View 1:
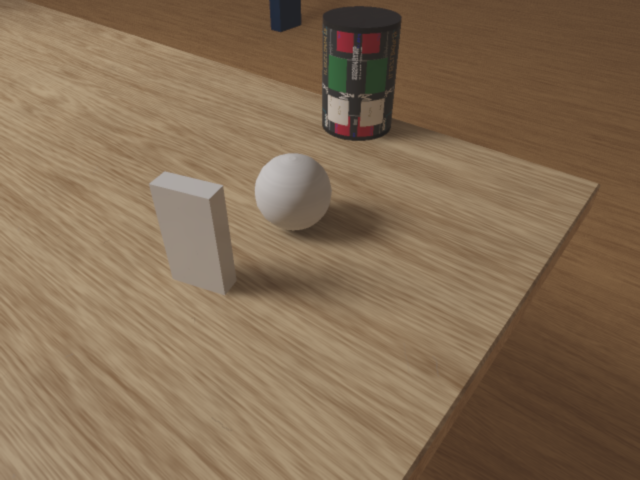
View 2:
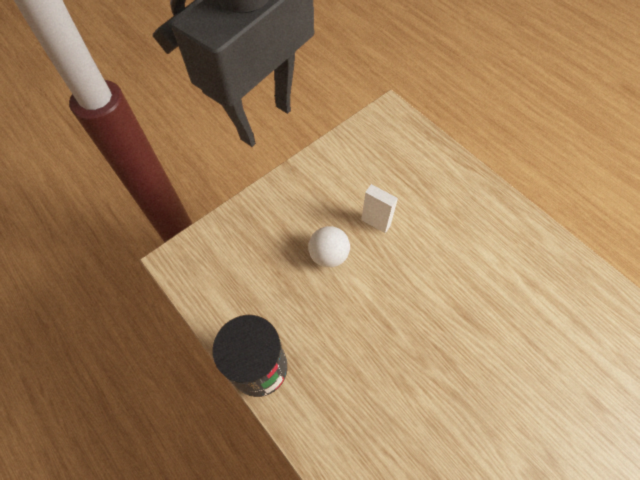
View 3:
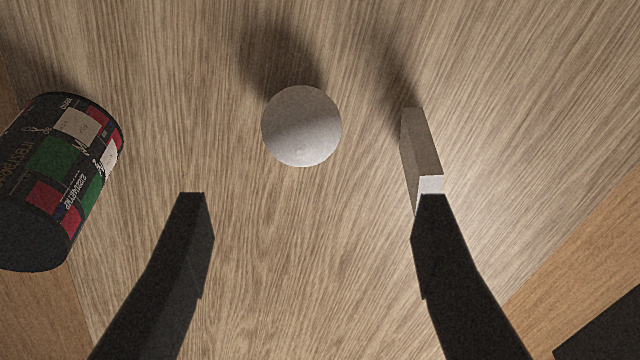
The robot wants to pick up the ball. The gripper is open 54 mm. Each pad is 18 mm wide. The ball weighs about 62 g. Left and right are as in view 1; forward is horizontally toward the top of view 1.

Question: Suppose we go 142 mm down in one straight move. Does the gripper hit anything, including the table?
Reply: No
